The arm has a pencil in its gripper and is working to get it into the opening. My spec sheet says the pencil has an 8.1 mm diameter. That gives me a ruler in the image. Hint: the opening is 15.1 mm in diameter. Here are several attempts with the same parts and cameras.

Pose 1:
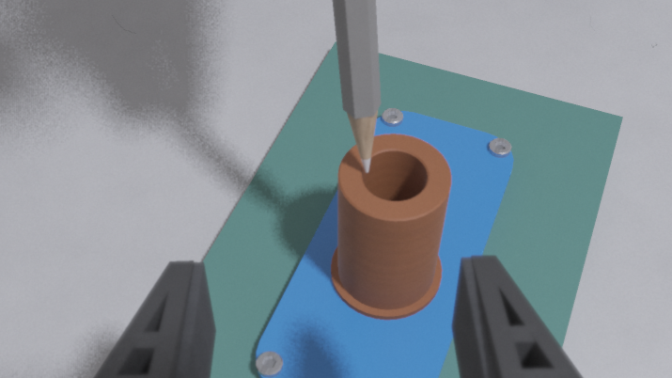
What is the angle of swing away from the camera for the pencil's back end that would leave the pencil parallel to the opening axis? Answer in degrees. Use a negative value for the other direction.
-5
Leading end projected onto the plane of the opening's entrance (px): [366, 173]

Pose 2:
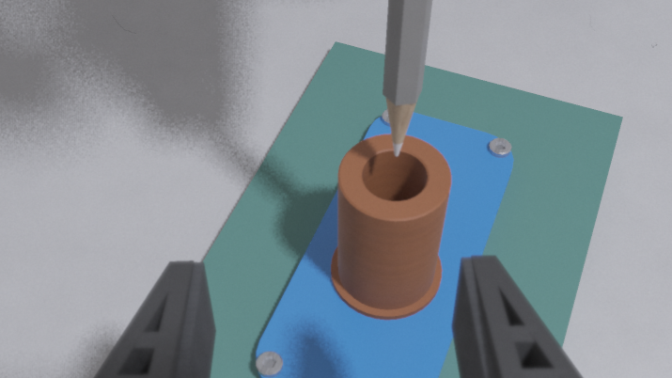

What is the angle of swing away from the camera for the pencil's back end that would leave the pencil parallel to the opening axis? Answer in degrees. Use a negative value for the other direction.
0
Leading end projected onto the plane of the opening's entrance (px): [394, 174]

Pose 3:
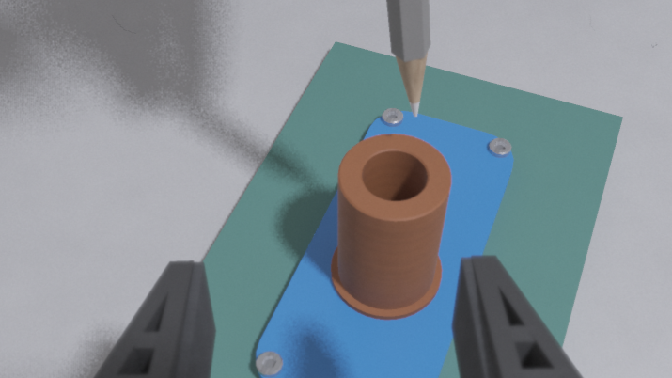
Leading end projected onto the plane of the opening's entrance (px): [411, 152]

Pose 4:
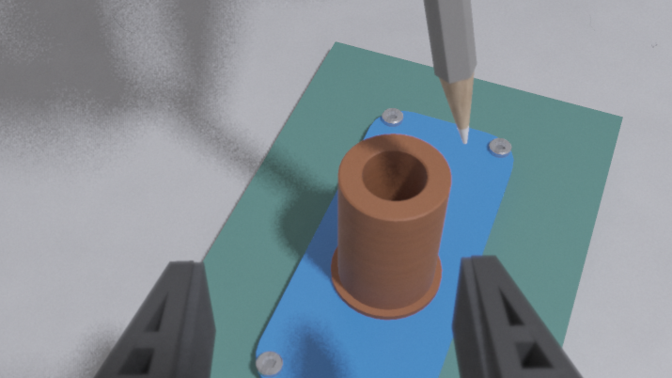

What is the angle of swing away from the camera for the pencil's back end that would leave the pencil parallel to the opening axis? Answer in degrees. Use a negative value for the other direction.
-3
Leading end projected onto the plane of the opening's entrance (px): [454, 193]

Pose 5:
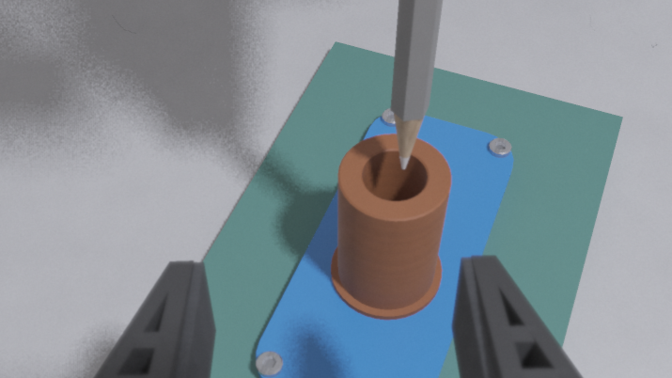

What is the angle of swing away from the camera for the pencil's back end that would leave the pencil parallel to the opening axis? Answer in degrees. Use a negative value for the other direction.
0
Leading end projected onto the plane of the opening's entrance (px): [402, 174]

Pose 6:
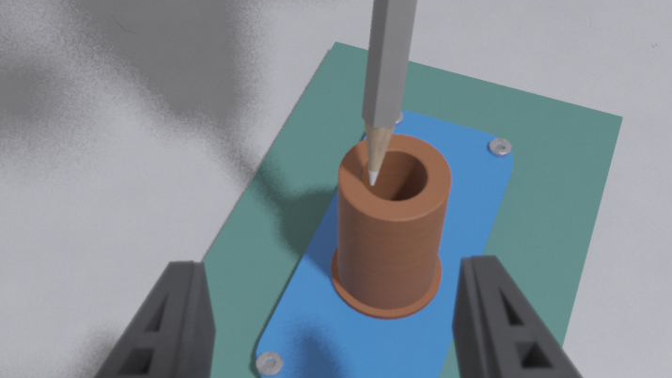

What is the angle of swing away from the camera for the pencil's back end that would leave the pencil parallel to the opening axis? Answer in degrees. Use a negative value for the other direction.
-8
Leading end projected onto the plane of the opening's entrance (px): [371, 188]

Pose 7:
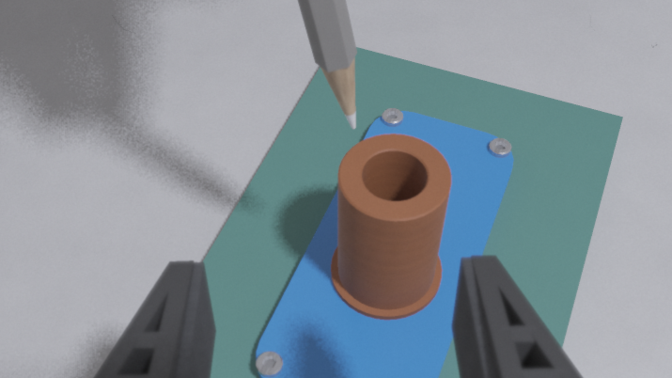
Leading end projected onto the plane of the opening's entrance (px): [352, 186]

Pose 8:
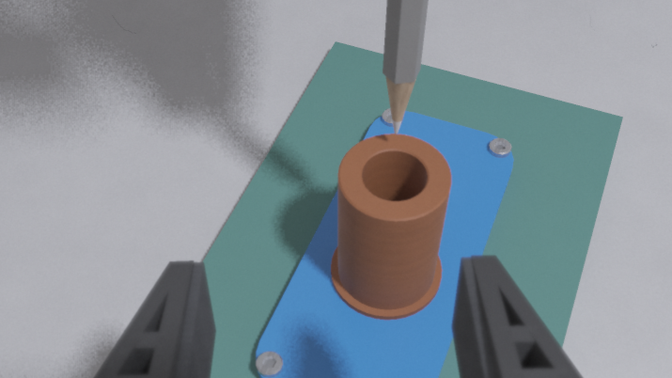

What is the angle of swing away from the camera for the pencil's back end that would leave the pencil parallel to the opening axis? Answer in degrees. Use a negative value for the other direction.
1
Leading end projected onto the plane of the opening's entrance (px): [394, 146]
